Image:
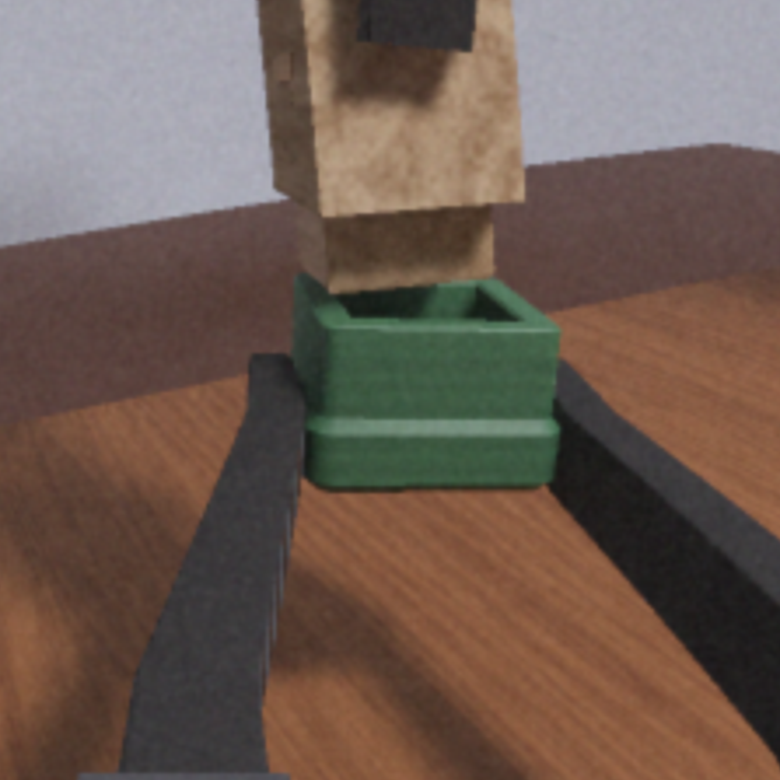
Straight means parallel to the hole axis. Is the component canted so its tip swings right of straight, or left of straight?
Right
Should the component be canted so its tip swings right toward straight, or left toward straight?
Left
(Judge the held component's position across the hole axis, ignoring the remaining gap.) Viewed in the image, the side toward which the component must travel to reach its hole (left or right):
Right
